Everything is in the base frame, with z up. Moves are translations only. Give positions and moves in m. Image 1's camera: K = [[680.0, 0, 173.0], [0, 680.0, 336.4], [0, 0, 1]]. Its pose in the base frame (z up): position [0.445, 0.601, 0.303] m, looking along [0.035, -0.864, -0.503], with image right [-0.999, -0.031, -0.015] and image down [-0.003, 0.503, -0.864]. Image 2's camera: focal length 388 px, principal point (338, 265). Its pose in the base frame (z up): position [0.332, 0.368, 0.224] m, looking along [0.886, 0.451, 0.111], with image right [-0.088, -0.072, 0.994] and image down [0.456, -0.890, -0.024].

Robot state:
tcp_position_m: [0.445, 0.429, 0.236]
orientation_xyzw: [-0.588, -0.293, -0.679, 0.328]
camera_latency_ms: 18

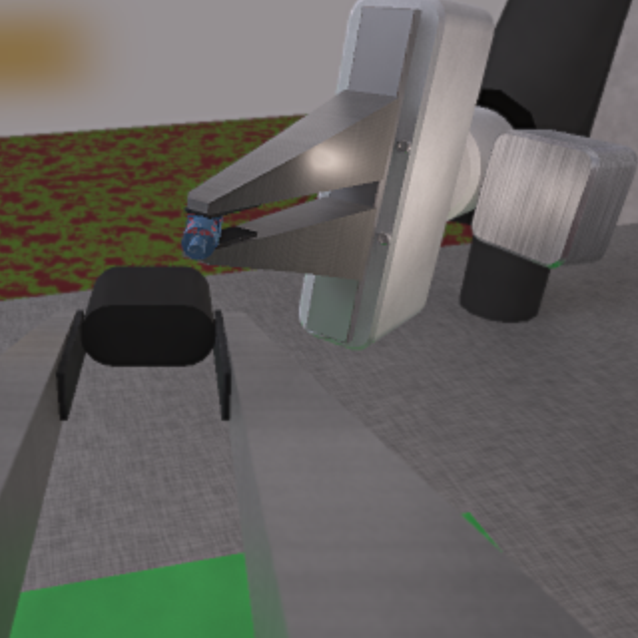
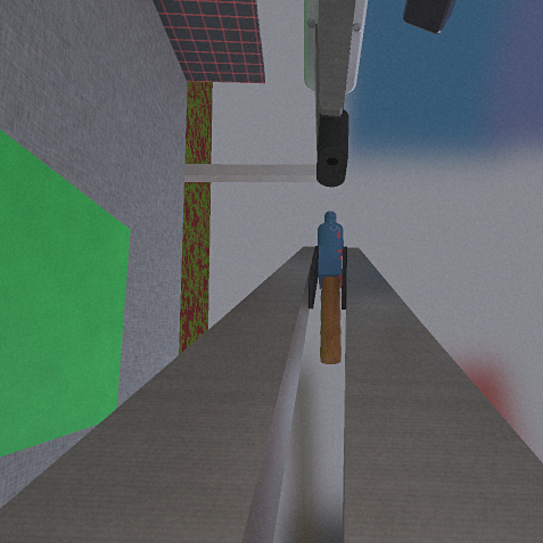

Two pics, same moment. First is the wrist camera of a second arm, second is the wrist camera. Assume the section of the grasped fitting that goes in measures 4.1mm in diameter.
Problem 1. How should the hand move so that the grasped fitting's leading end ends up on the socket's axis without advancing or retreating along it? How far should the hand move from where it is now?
[0.005, 0.000, 0.000]
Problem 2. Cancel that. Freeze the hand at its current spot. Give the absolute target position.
[0.445, 0.429, 0.236]
